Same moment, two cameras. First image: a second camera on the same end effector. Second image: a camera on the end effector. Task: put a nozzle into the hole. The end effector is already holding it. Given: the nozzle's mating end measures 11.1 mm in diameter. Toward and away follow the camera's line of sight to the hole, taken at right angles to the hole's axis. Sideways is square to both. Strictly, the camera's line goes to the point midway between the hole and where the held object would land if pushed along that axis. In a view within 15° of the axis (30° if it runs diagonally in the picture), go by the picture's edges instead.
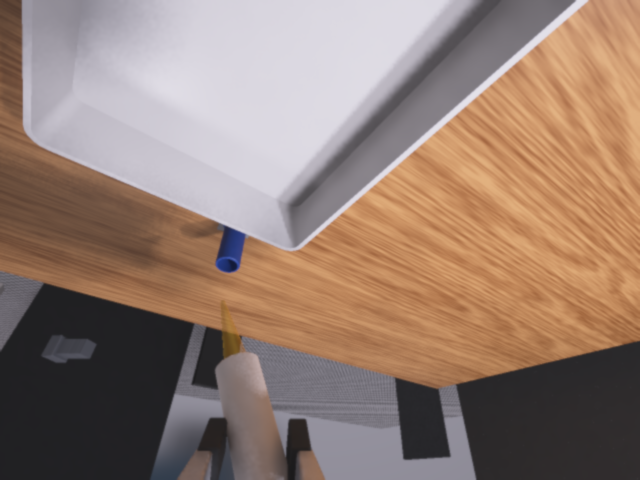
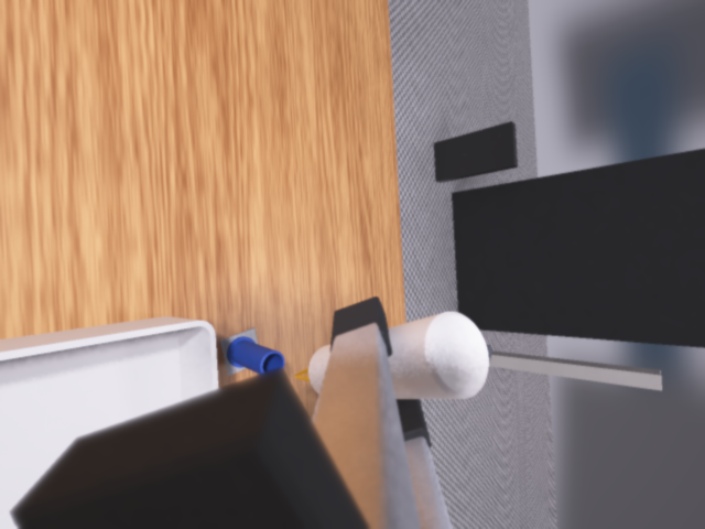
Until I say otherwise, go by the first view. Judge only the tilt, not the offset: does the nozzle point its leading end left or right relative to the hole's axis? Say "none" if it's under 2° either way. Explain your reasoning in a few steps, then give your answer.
Leading end at [222, 301]
50 mm back along its center line: [243, 393]
If it were straight, that would be at [201, 400]
The difference has a component of 40.6 px right
At about 2.4 px/mm, that's 40.6 / 2.4 = 16.9 mm
Its tail end leans asin(16.9 / 50) = 20° that way, so its leading end points left
Final answer: Left
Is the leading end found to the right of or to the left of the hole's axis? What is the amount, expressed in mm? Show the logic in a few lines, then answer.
Leading end at [222, 301], hole at [227, 265]
Gap along the axis ≈ 26.8 mm
Pushed straight in, it lands at [230, 263]
Its miss has a component of 2.7 px right
Scale that way ≈ 1.75 px/mm
Offset = 2.7 / 1.75 = 1.5 mm
Final answer: 1.5 mm right
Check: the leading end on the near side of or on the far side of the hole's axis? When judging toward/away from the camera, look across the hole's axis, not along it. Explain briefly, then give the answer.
The first view: leading end at [222, 301], hole at [227, 265]
The second view: leading end at [297, 376], hole at [273, 364]
Let g be the gap along the axis, d the offset away from the first view's camera, and s the offset to the right in the first view
s ≈ 1.5 mm
In the first view it looks 19.0 mm out along the axis: 0.76 g + 0.65 d = 19.0
In the second view it looks 0.6 mm across the axis (down is positive): -0.74 d - 0.67 s = 0.6
Solving: g = 26.9 mm, d = -2.2 mm
Final answer: Near side
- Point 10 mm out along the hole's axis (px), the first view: [224, 278]
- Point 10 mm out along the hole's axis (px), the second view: [283, 368]
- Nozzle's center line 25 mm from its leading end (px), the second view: [319, 372]
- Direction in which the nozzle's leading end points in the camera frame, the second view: [-0.49, 0.31, 0.81]
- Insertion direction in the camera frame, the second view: [-0.66, 0.01, 0.75]
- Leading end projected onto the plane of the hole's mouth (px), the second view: [268, 364]
